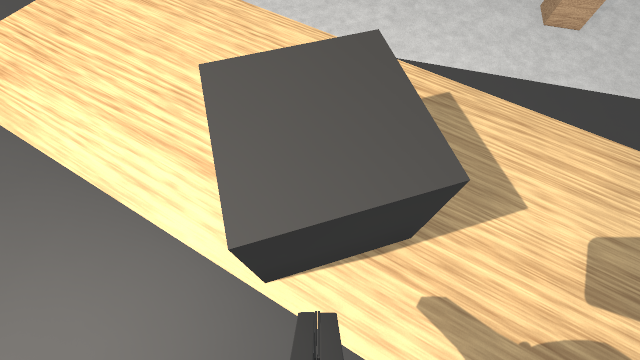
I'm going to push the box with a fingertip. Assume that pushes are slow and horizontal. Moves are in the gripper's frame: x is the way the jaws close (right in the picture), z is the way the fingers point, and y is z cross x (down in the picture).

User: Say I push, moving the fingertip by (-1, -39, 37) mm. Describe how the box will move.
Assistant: It slides along with almost no turn.

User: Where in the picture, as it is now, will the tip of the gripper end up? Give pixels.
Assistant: (316, 186)

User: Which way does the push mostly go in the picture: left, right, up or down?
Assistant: up

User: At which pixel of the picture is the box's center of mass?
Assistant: (318, 162)

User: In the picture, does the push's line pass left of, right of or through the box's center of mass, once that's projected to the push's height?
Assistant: Through it
